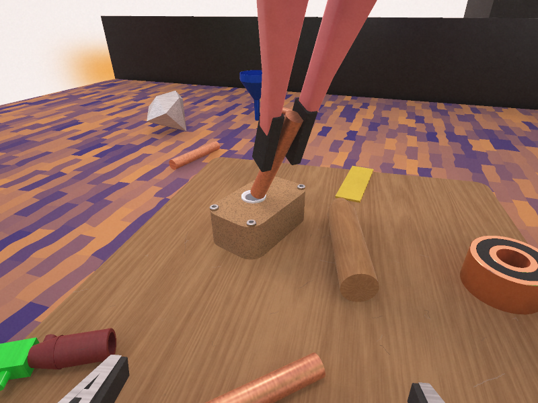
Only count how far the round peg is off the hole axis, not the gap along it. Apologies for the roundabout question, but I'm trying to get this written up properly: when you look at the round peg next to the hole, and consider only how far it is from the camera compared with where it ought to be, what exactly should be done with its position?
Move it farther from the camera

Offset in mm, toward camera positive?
5.4 mm

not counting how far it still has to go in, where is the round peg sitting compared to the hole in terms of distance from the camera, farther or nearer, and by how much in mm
nearer, 5.4 mm

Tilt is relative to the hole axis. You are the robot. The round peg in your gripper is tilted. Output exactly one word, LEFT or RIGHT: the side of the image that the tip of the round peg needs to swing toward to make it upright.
RIGHT

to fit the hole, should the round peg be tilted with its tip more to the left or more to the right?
right

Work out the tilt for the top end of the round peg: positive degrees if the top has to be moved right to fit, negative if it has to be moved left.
-19°

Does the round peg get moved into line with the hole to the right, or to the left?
left

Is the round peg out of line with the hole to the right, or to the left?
right

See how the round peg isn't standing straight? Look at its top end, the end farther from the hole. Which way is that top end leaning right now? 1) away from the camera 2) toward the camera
2

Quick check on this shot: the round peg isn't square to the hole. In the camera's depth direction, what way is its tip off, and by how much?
Away from the camera, 20°

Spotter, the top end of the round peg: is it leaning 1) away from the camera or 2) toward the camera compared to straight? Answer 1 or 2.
2
